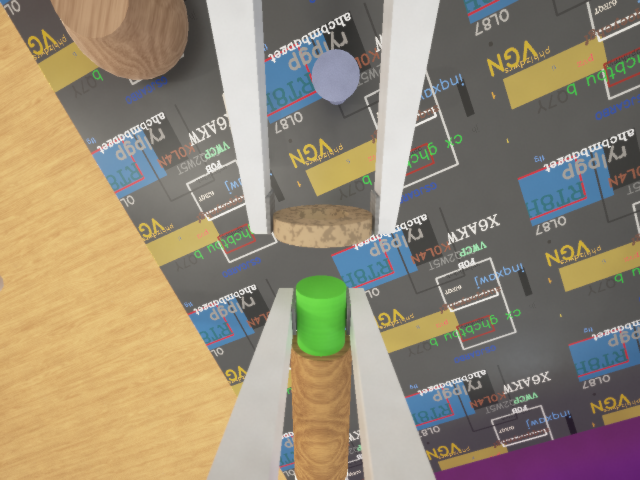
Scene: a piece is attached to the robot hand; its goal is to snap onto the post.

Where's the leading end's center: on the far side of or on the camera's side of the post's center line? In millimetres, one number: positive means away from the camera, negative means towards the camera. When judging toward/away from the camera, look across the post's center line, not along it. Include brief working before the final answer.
Leading end at (322, 232), post at (321, 286)
Gap along the axis ≈ 23.4 mm
Pushed straight on, it lands at (322, 277)
Its miss has a component of 9.3 px away from the camera
Scale that way ≈ 0.94 px/mm
Offset = 9.3 / 0.94 = 9.9 mm
=> 9.9
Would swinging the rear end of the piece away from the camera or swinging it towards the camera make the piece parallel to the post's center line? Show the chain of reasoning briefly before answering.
Leading end at (322, 232)
10 mm back along its center line: (322, 212)
If it were straight, that would be at (322, 212)
The difference has a component of 0.2 px away from the camera
At about 0.54 px/mm, that's 0.2 / 0.54 = 0.4 mm
Its rear end leans asin(0.4 / 10) = 2° that way, so its leading end points towards the camera
=> Towards
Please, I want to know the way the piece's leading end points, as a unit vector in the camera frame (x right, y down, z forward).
[0.01, 0.96, 0.28]
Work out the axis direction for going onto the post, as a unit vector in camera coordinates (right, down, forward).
[0.00, 0.95, 0.32]
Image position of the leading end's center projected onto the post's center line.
(321, 239)
